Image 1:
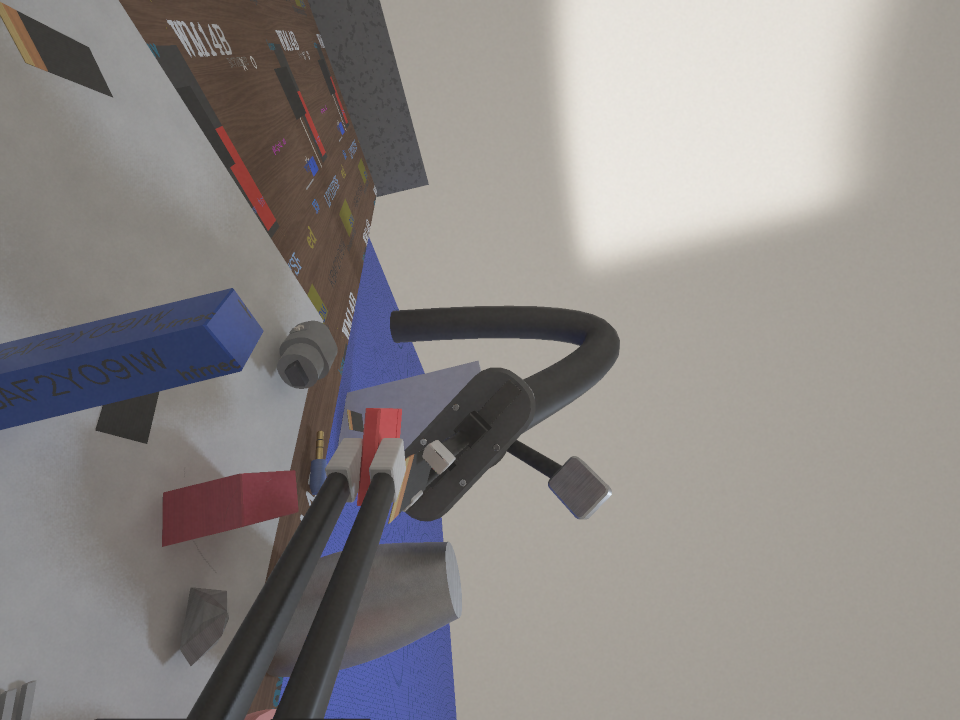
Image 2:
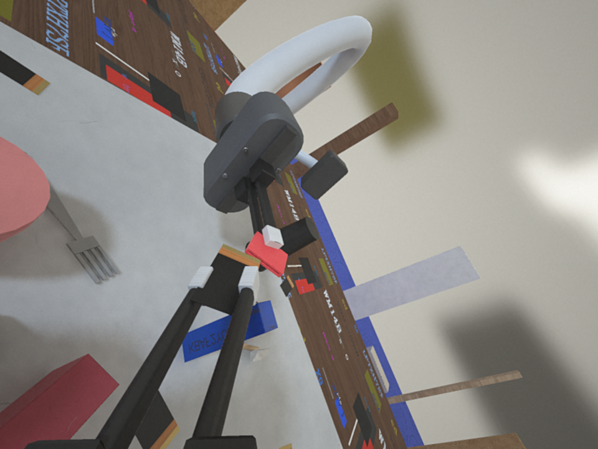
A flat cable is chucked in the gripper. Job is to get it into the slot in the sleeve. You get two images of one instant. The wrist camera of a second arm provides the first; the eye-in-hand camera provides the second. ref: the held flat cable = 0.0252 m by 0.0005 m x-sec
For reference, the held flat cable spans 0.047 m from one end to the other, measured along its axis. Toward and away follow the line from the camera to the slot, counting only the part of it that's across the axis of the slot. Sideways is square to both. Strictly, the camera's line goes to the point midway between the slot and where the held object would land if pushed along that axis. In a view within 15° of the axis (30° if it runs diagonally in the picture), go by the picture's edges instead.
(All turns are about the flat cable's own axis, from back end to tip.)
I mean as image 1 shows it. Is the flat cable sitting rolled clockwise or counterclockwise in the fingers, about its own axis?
Counterclockwise

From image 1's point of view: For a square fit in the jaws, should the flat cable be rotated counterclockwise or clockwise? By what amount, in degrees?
Clockwise, 29°

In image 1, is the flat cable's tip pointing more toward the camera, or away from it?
Toward

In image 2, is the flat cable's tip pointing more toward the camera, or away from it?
Away

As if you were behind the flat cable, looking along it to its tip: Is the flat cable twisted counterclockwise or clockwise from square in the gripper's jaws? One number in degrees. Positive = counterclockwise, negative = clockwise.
-29
